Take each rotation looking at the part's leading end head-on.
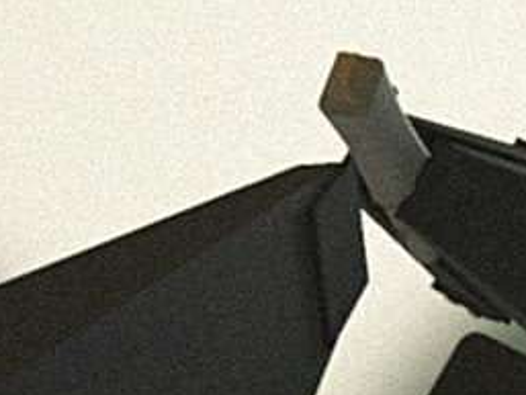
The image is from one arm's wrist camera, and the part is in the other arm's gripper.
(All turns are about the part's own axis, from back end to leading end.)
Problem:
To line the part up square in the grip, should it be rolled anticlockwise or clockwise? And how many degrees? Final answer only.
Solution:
Clockwise, 22 deg
